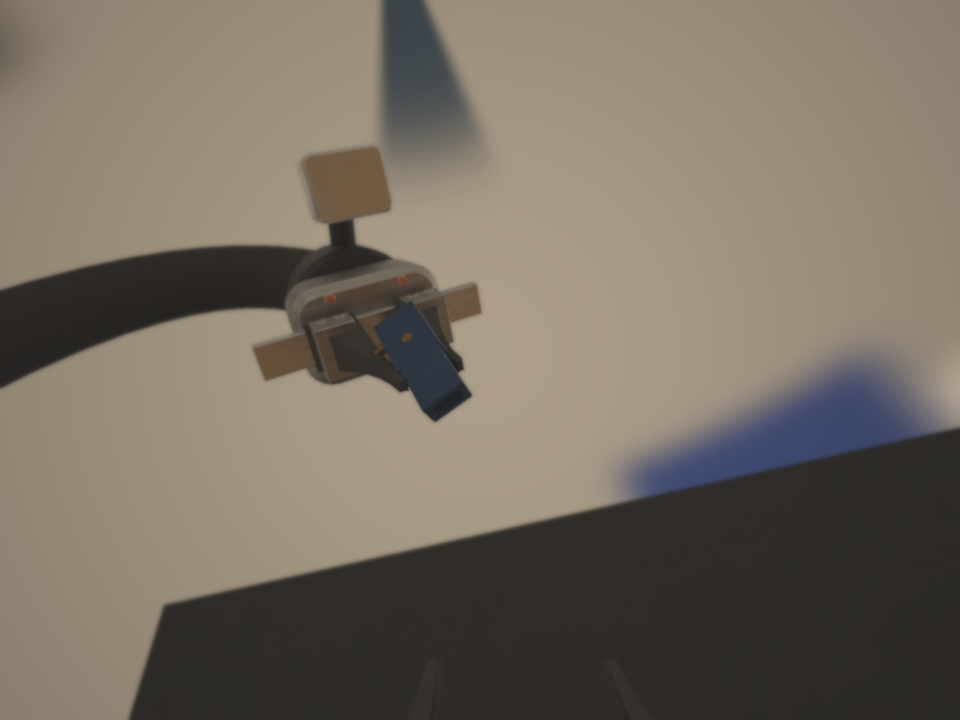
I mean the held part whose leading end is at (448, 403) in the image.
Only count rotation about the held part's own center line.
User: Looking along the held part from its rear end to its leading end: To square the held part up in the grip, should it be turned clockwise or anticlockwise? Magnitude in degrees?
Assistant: 25.4 degrees anticlockwise
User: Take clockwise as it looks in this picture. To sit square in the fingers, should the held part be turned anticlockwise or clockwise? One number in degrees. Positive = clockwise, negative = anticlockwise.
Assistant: 25.4
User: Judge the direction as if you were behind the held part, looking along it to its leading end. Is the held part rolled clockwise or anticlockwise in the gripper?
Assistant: Clockwise
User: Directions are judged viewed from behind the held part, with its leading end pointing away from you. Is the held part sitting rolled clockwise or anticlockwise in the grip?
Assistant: Clockwise
